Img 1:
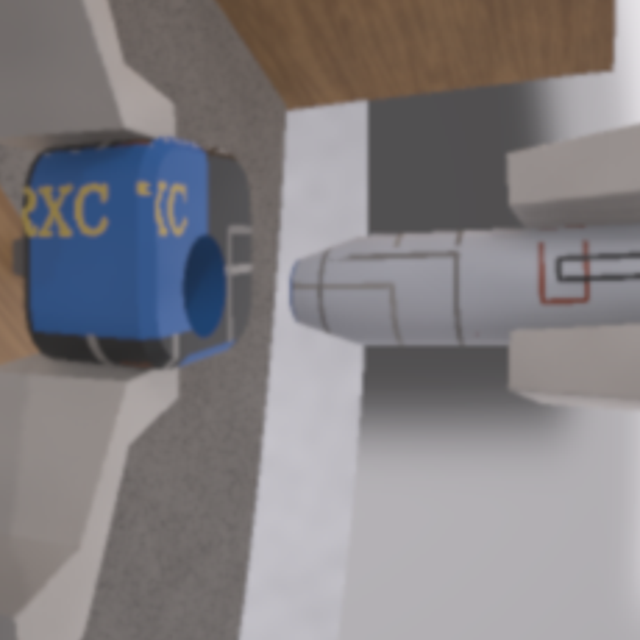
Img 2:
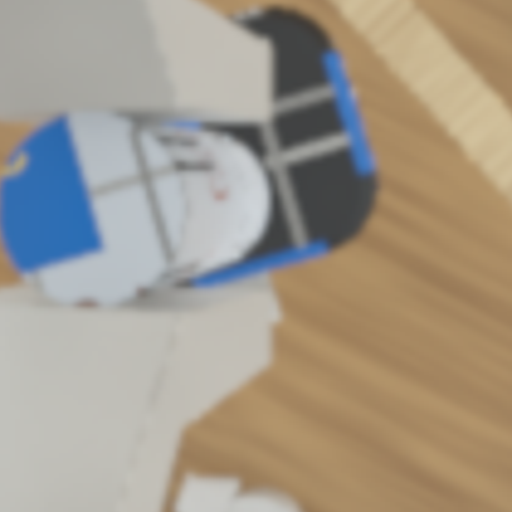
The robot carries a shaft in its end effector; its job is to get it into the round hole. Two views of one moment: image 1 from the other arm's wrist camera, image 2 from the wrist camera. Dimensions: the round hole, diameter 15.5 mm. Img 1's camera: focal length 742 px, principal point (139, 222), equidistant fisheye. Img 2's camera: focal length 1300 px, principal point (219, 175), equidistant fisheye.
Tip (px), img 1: (300, 291)
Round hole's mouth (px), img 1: (206, 286)
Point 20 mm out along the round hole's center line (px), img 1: (336, 288)
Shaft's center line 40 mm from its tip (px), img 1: (583, 284)
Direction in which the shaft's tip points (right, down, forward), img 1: [-0.85, 0.05, 0.53]
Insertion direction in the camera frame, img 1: [-0.86, 0.02, 0.50]
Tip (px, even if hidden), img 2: (215, 198)
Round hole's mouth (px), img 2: (214, 194)
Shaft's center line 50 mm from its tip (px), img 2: (99, 208)
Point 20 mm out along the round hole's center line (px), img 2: (188, 199)
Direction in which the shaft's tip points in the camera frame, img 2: [0.18, 0.00, 0.98]
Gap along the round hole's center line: 14 mm
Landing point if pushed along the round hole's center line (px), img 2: (231, 195)
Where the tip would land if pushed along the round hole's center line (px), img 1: (212, 289)
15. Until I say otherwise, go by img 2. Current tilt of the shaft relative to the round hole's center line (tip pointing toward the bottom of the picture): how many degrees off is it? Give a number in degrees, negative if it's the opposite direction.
1
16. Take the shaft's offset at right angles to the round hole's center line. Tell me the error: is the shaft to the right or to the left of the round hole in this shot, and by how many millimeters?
To the right, 2 millimeters
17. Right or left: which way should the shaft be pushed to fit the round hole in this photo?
It should be pushed to the left.
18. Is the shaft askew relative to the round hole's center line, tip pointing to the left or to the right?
Right
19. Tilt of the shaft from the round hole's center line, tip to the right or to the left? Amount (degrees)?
Right, 2°
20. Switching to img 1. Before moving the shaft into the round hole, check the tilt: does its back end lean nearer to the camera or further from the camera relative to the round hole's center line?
Nearer
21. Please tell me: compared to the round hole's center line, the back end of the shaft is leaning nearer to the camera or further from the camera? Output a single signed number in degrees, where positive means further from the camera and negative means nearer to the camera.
-2
